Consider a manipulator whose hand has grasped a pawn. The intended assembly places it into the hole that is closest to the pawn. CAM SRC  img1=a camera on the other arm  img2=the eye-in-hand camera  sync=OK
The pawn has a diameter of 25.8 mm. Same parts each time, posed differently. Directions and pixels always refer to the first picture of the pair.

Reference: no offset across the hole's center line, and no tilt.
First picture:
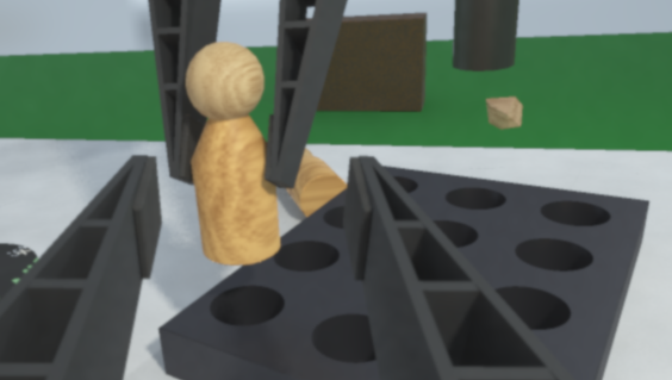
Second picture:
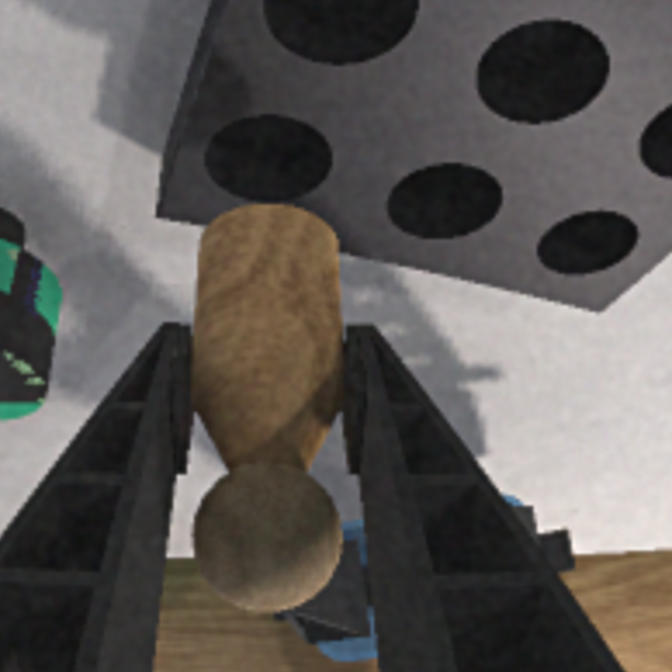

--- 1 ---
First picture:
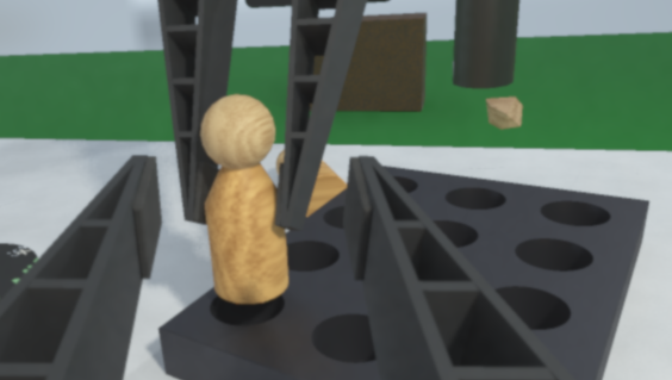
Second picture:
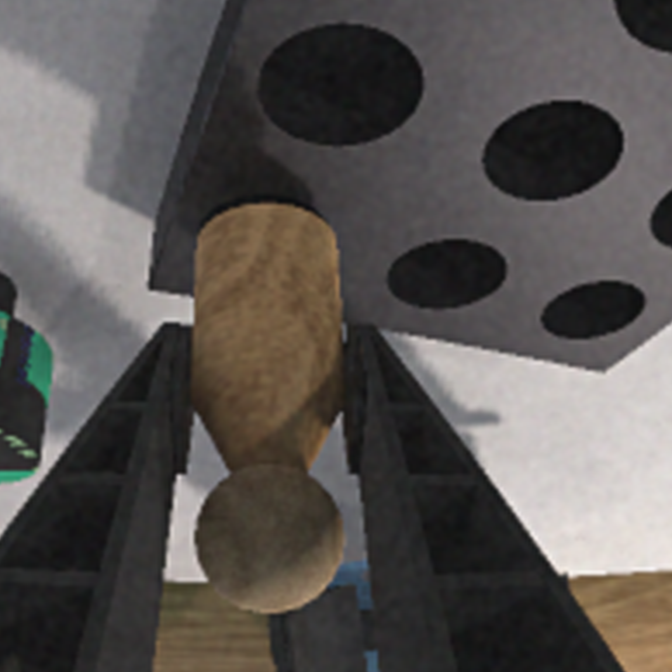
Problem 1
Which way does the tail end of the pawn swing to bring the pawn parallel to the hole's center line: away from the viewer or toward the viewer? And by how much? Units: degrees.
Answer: 1° away
